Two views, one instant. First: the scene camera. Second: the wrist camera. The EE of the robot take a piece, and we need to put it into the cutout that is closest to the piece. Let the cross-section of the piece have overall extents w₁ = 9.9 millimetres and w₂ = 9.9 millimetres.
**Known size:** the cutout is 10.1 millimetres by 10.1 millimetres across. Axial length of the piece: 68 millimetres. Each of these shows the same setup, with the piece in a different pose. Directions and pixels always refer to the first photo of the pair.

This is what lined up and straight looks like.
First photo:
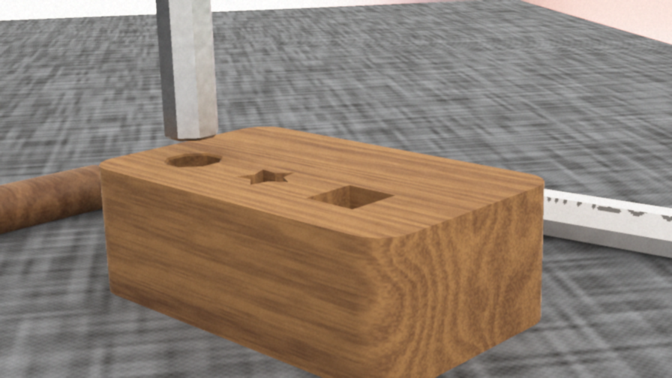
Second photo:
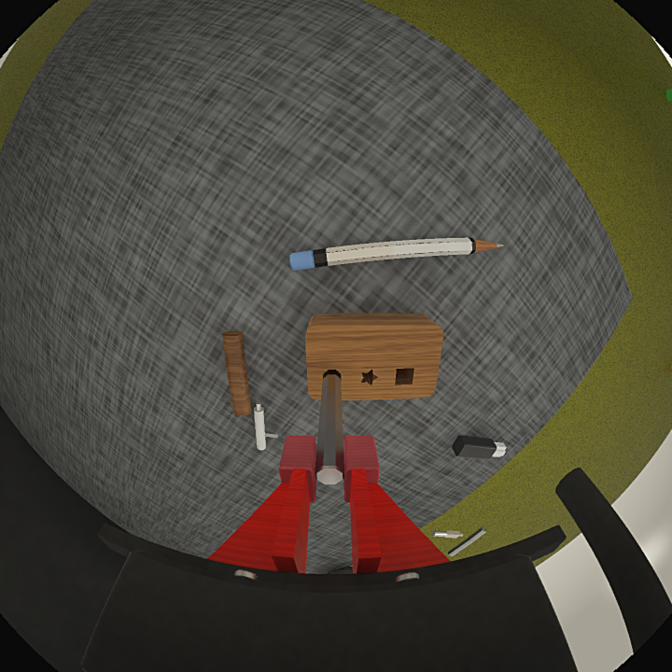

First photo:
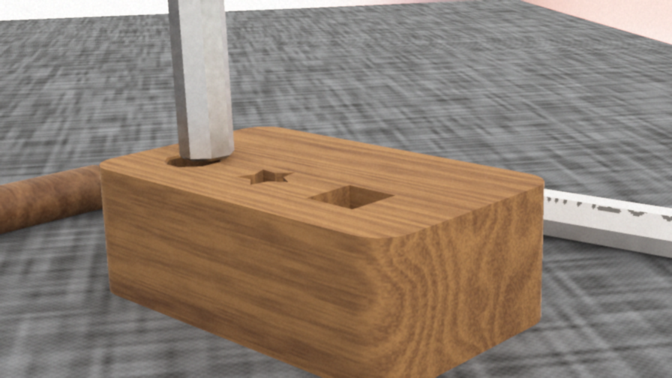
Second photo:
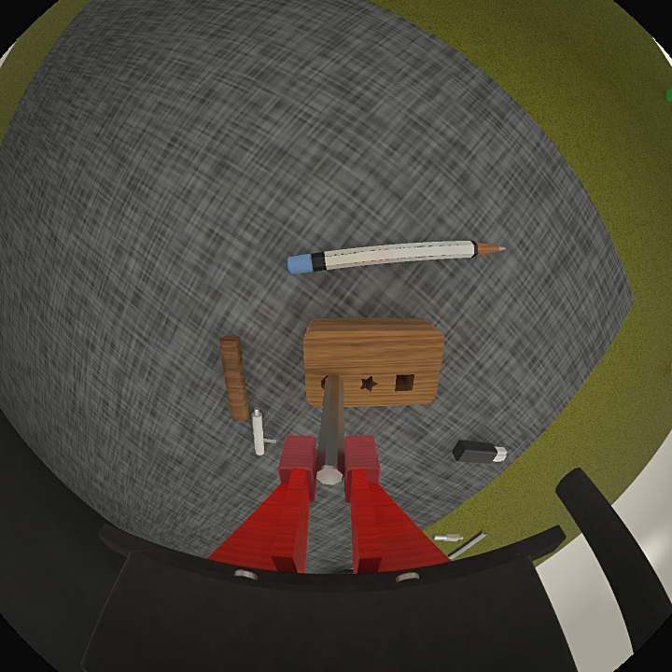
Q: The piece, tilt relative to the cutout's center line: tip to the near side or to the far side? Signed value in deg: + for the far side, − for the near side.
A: -1
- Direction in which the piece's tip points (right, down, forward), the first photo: [0.04, 0.97, 0.25]

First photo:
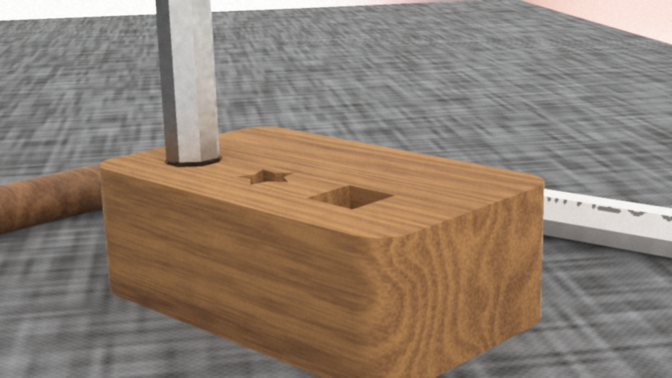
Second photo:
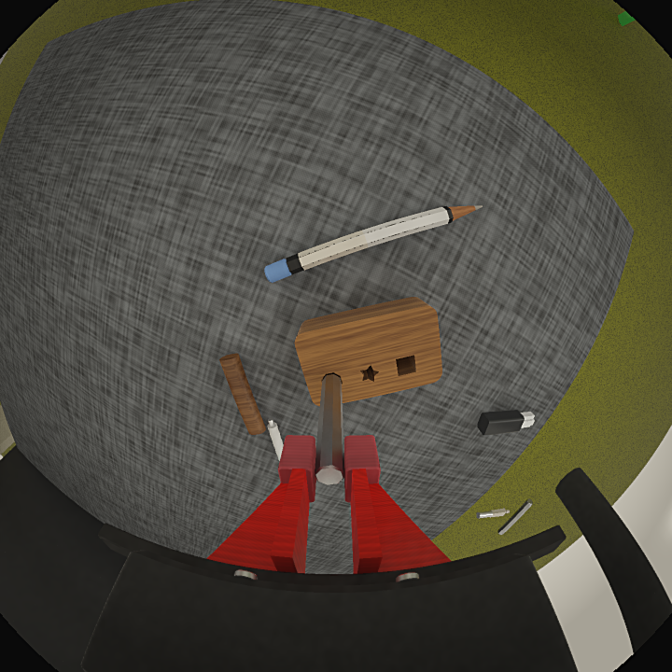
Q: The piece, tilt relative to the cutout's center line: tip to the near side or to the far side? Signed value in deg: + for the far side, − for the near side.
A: 0
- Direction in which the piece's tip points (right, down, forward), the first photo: [0.03, 0.96, 0.26]

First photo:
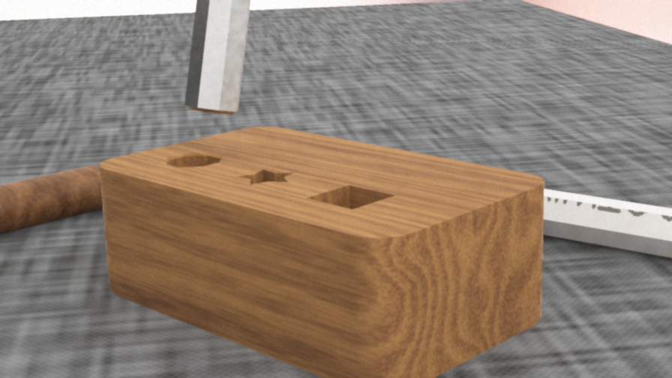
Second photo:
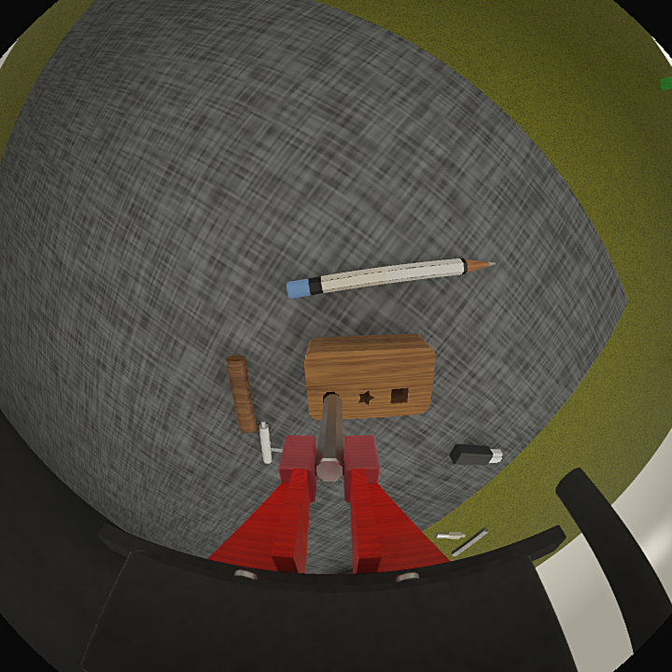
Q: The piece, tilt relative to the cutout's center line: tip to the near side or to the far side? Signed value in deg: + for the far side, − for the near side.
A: -8
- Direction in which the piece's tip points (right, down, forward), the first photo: [-0.13, 0.99, 0.10]

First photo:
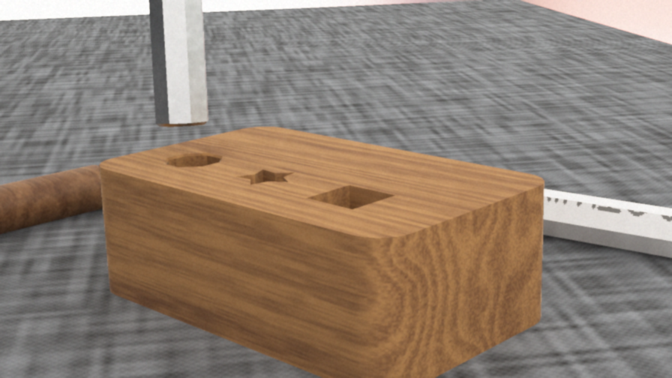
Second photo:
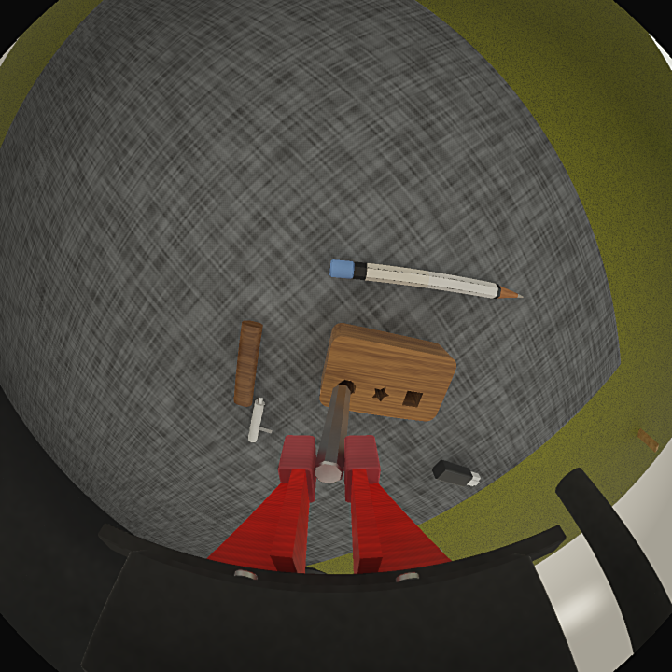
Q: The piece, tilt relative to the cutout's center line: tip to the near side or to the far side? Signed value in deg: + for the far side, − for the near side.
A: -8
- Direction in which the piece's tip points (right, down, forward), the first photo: [0.04, 0.99, 0.12]
